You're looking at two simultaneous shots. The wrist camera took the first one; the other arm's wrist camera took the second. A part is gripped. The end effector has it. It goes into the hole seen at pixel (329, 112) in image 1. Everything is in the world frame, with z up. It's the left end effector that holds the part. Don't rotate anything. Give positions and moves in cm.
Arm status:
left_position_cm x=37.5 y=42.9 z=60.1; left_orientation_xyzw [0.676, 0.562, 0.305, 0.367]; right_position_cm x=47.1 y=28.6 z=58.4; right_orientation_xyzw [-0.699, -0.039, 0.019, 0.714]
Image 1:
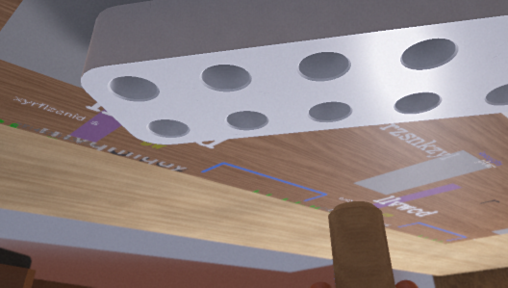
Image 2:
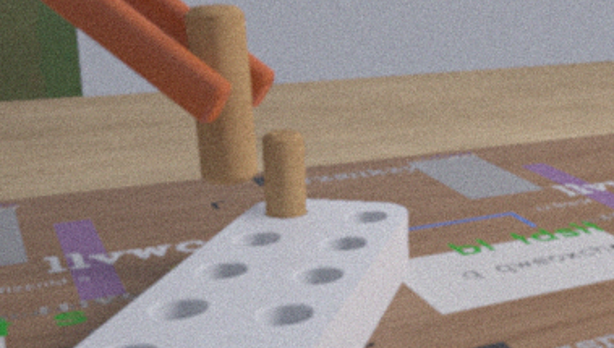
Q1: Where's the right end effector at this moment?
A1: x=47.1 y=28.6 z=58.4
